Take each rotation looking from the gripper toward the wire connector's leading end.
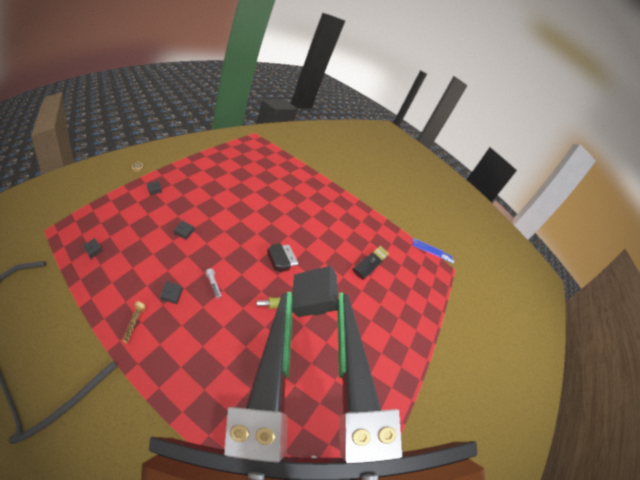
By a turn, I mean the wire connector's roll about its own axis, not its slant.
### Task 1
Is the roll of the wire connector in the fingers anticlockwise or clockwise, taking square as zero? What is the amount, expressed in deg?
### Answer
25° anticlockwise

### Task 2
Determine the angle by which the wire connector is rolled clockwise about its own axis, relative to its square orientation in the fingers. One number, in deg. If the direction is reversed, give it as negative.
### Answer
-25
